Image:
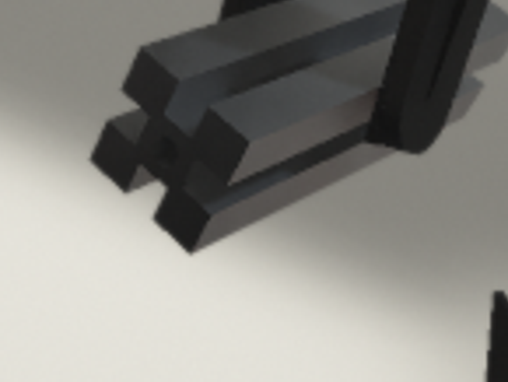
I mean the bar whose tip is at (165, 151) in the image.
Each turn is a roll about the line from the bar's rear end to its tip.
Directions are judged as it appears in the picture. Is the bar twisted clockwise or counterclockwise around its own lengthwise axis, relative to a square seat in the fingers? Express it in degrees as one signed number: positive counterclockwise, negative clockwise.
-22.4
